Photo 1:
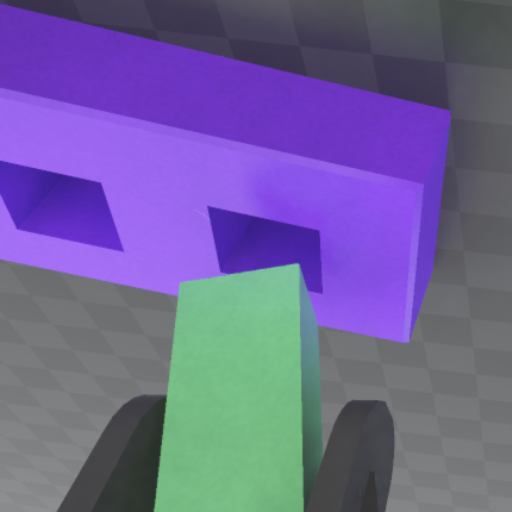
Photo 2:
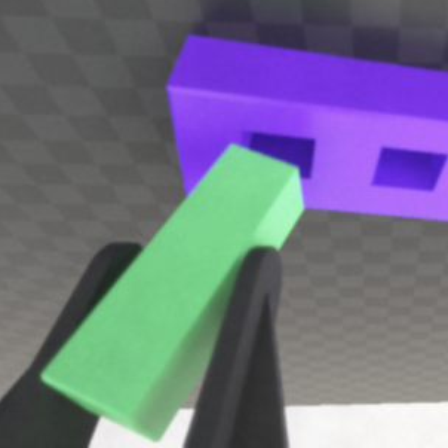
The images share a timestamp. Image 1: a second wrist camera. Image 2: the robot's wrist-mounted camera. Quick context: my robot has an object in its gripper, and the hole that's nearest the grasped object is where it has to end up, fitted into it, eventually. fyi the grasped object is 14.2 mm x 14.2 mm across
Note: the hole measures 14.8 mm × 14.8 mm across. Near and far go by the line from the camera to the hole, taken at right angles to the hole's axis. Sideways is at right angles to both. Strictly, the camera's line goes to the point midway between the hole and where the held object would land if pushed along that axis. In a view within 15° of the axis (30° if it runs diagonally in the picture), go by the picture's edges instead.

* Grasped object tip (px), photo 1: (253, 302)
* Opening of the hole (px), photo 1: (268, 252)
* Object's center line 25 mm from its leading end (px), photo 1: (248, 480)
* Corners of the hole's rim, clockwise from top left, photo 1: (207, 205), (319, 230), (322, 294), (220, 272)
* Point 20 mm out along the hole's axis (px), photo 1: (199, 379)
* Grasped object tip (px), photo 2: (269, 176)
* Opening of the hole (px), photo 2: (278, 156)
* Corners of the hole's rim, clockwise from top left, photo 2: (241, 130), (316, 138), (310, 179), (242, 172)
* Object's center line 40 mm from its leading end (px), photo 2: (120, 385)
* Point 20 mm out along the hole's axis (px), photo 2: (260, 244)
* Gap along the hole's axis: 7 mm
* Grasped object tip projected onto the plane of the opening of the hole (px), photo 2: (275, 149)
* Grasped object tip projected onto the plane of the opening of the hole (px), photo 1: (273, 263)

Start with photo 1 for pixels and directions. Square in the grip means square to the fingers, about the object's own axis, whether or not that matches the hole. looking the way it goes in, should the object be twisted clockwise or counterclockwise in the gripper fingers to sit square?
counterclockwise

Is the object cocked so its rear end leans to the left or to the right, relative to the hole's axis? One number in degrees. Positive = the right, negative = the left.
20

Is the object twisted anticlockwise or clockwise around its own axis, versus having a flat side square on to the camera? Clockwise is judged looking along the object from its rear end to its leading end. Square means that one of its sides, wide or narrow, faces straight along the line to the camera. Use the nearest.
Anticlockwise

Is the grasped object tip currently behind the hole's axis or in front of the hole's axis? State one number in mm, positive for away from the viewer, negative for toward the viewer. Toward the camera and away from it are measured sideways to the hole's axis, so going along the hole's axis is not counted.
2

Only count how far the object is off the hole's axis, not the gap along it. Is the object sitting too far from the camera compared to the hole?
Yes

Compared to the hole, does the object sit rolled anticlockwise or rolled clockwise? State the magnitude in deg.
Anticlockwise, 8°

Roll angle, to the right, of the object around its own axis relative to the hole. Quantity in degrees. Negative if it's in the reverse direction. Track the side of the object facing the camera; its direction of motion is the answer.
-8

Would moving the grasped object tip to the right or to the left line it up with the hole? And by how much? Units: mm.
Left, 1 mm

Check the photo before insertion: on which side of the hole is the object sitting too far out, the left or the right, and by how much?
The right, 1 mm
